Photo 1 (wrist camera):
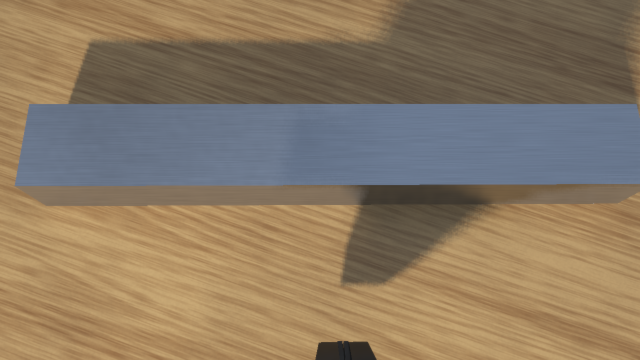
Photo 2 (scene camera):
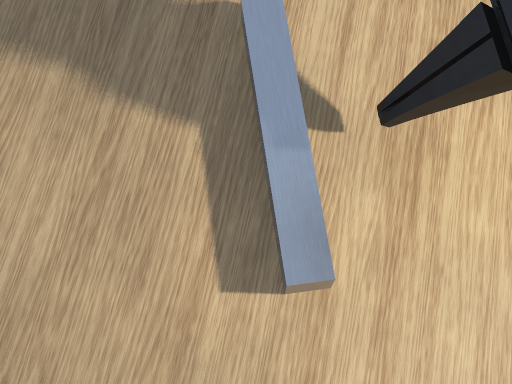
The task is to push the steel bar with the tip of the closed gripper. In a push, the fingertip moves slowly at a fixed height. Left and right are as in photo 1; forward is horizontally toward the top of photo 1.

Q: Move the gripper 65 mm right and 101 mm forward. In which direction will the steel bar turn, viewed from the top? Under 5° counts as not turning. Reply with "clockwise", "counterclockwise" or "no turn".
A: counterclockwise

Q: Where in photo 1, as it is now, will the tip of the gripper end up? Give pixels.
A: (525, 45)
